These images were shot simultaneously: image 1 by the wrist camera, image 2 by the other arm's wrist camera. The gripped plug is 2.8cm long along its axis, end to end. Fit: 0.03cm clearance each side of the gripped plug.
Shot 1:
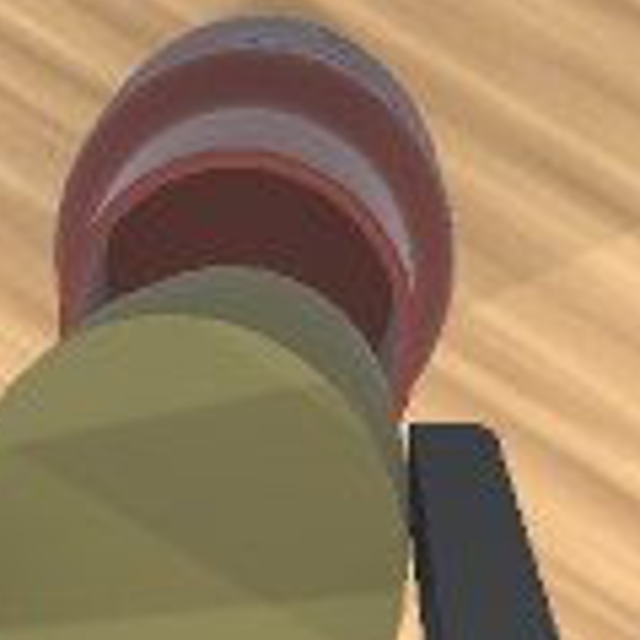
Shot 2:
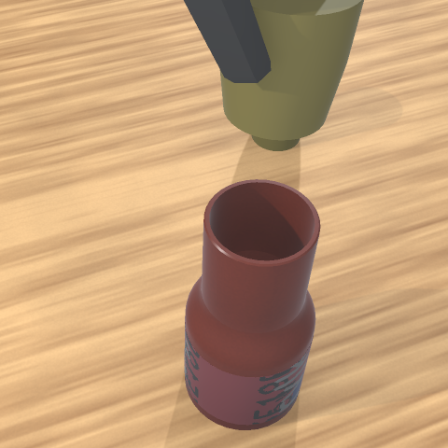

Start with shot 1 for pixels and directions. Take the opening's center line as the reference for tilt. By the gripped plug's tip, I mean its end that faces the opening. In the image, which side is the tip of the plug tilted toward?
Right
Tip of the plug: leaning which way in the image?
Right
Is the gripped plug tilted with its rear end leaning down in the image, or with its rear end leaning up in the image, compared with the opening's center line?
Down
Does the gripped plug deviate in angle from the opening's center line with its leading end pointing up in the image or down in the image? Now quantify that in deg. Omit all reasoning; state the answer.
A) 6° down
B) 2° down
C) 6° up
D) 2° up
D
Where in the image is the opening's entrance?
(237, 335)
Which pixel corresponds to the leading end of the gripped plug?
(236, 429)
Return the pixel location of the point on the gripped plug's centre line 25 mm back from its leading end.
(184, 538)
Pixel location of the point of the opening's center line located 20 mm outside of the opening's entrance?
(227, 387)
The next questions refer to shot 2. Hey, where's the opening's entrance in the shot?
(262, 219)
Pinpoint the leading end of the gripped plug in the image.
(274, 109)
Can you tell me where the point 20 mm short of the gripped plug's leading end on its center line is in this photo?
(286, 21)
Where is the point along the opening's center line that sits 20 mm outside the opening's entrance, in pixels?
(269, 161)
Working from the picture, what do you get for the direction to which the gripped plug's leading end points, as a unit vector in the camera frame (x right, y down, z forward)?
[-0.04, 0.73, 0.68]
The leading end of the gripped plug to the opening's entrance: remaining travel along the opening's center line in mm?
36.0 mm
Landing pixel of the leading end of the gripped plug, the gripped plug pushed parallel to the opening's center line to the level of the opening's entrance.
(260, 223)
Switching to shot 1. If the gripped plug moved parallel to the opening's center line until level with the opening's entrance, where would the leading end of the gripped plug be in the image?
(253, 330)
